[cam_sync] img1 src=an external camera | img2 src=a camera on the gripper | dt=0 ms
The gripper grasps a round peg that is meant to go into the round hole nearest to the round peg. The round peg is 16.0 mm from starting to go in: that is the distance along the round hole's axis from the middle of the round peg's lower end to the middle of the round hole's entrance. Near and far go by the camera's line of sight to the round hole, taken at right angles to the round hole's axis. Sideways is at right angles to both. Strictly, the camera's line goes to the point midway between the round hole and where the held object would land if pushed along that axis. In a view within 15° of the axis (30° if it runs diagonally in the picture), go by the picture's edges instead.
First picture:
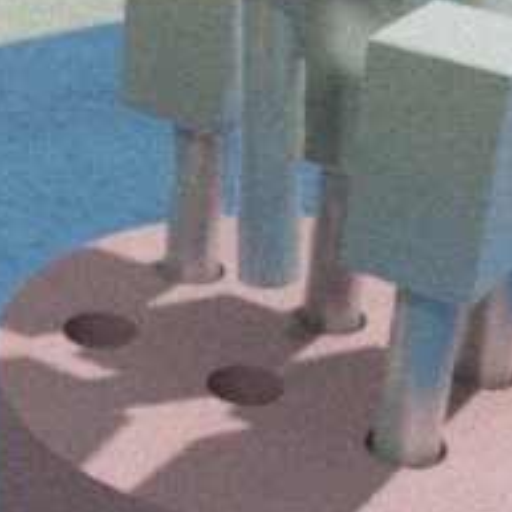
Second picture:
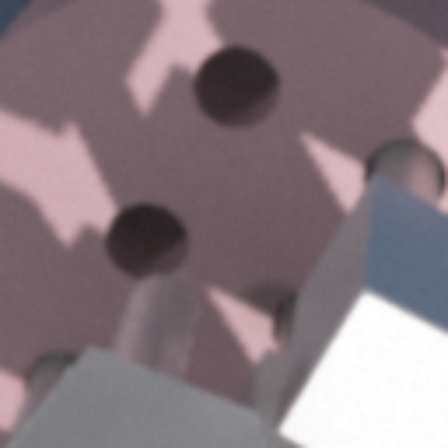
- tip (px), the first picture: (268, 275)
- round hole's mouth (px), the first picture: (245, 385)
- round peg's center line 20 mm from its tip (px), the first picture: (269, 145)
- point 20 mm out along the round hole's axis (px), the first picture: (256, 264)
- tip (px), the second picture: (164, 307)
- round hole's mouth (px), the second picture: (147, 242)
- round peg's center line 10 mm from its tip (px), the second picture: (154, 338)
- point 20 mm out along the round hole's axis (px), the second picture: (120, 307)
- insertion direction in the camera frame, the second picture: [0.00, -0.29, 0.96]
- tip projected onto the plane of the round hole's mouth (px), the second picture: (182, 255)
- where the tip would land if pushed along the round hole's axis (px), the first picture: (259, 369)
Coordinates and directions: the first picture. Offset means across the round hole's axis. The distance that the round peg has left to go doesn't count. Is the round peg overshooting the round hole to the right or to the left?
right
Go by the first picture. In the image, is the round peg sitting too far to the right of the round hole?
Yes
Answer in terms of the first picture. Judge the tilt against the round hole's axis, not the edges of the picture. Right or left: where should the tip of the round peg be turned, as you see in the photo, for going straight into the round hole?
left
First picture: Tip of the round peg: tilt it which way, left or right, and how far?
5° to the left
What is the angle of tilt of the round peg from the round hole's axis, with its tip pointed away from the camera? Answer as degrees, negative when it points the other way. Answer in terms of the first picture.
-2
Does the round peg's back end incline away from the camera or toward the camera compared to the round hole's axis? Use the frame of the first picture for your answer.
away
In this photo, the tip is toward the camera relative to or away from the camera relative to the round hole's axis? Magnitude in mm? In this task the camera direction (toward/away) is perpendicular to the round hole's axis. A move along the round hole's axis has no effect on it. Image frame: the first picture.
away, 5 mm
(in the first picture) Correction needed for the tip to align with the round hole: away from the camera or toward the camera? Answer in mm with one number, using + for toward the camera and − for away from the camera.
+5
